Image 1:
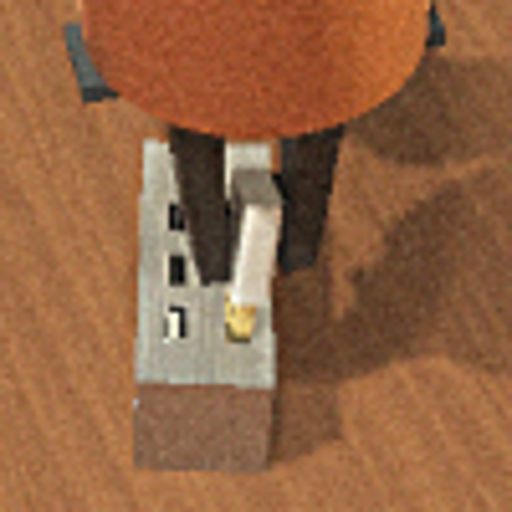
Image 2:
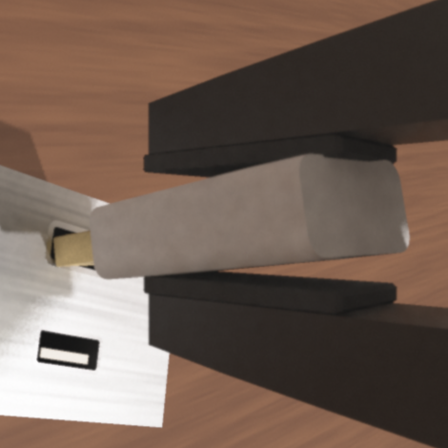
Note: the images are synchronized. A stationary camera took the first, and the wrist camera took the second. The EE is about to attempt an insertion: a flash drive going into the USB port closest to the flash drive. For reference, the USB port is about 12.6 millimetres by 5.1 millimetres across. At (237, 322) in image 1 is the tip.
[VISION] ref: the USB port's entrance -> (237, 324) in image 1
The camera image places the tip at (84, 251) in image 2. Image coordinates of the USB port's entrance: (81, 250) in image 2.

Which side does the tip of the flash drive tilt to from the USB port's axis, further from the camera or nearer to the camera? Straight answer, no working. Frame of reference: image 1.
nearer
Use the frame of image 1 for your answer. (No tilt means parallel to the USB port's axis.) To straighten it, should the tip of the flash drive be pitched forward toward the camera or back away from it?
The tip should be pitched back away from the camera.
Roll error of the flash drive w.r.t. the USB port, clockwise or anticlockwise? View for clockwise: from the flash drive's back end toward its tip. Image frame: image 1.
anticlockwise
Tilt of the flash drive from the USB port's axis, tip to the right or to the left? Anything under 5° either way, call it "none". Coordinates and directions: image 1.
none
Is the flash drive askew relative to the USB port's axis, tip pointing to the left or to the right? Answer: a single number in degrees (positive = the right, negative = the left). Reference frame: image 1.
-3
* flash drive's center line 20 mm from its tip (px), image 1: (246, 259)
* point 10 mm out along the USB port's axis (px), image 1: (240, 295)
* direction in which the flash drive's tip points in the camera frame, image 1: [-0.10, 0.77, 0.63]
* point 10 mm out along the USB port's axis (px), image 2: (129, 248)
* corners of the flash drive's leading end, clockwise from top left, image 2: (52, 237), (112, 236), (115, 263), (55, 267)
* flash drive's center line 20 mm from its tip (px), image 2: (183, 234)
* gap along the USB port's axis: 1 mm
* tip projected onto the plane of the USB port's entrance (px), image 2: (81, 251)
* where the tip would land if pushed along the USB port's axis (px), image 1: (237, 324)
